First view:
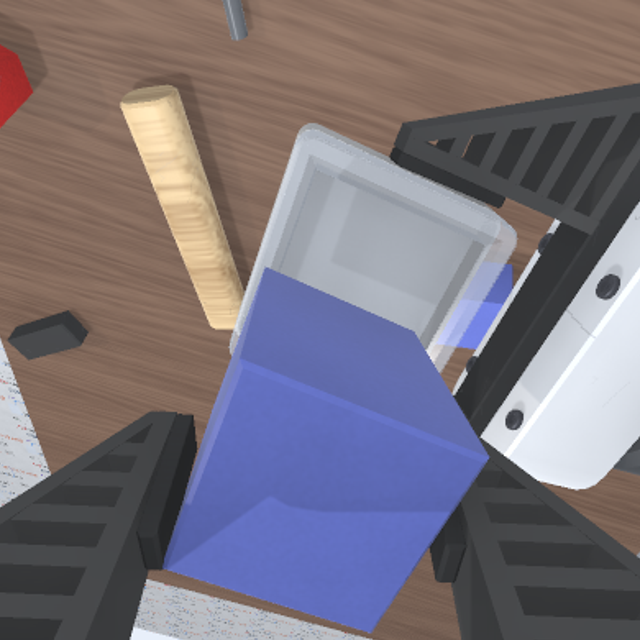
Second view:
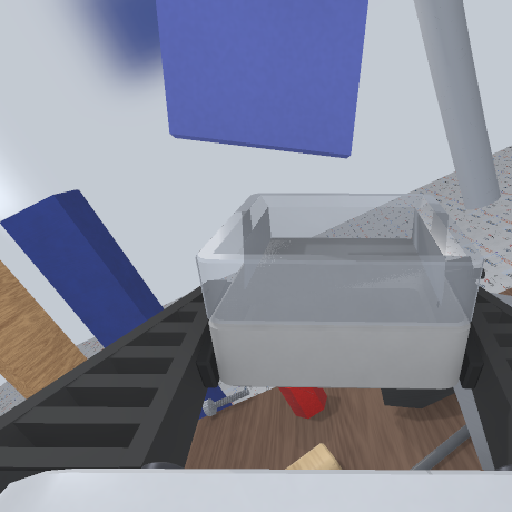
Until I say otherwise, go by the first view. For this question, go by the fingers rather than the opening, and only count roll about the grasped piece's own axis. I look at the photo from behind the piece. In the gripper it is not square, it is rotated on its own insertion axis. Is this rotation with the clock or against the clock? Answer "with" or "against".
with

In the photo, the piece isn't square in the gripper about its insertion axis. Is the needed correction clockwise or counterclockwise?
Counterclockwise

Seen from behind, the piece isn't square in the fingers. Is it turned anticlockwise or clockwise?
clockwise

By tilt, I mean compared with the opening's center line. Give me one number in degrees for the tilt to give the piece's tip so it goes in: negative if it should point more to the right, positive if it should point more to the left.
-2°

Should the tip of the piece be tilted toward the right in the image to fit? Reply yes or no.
yes

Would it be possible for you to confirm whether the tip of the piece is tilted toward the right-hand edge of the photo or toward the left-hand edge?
It is tilted toward the left-hand edge.

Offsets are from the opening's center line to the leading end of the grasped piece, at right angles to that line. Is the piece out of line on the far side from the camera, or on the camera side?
On the far side from the camera, 8 mm.

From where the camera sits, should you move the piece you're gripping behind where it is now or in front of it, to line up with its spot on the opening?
In front

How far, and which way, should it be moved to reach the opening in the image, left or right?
11 mm right

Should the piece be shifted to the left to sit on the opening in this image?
No

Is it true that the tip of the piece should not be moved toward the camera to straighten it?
No

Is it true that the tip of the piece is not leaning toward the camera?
Yes
